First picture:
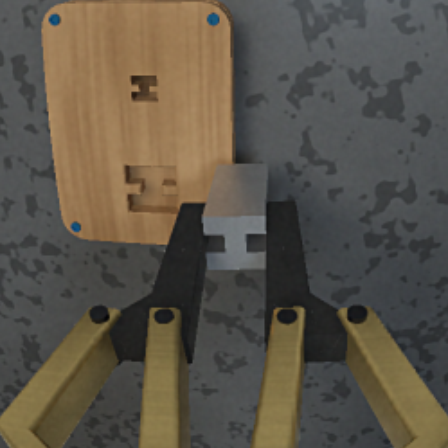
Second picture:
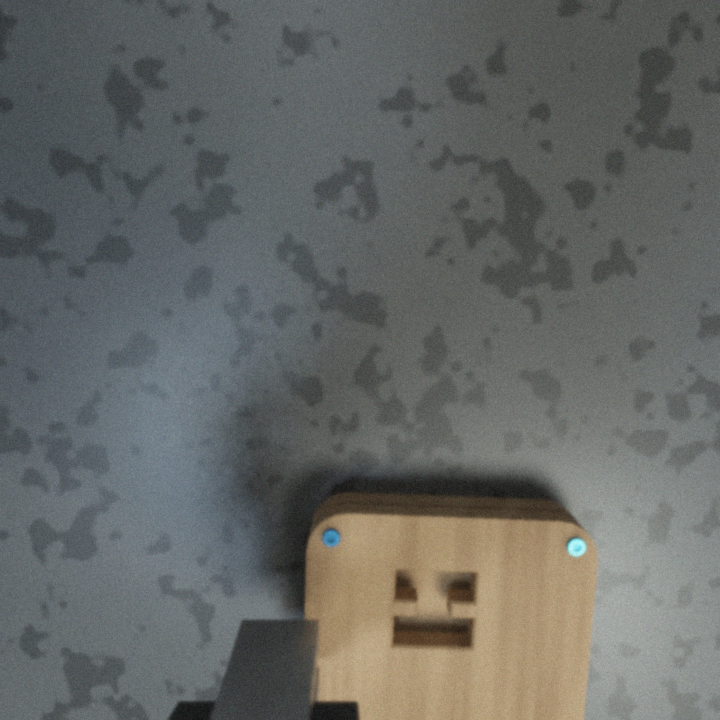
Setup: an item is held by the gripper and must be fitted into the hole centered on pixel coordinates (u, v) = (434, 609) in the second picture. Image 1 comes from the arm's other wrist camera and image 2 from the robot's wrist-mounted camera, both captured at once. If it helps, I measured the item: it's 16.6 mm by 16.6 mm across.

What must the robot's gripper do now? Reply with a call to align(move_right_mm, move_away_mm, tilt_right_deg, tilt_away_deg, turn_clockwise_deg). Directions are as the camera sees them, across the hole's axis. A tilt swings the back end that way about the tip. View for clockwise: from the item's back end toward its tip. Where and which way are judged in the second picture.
align(34.2, -5.6, 0, -1, 2)
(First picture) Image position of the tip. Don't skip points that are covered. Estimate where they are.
(243, 187)
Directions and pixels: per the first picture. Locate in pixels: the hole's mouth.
(151, 190)
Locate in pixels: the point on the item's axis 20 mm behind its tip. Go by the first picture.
(239, 213)
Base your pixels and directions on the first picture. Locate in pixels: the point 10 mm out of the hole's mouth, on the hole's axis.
(145, 203)
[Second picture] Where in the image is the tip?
(281, 654)
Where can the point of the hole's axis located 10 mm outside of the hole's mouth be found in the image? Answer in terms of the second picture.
(439, 632)
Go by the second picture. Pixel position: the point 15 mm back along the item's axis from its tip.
(272, 698)
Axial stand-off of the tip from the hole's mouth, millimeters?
9 mm
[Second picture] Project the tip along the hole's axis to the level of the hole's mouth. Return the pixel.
(285, 632)
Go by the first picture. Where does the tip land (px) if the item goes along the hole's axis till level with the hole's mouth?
(245, 175)
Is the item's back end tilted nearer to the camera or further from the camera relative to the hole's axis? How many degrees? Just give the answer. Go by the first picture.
1 deg nearer
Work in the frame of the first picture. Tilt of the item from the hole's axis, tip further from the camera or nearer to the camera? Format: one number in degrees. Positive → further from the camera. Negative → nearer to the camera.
1
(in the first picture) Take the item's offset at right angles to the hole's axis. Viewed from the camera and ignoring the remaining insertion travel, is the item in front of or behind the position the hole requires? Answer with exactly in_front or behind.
in_front
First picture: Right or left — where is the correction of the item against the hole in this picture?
Left
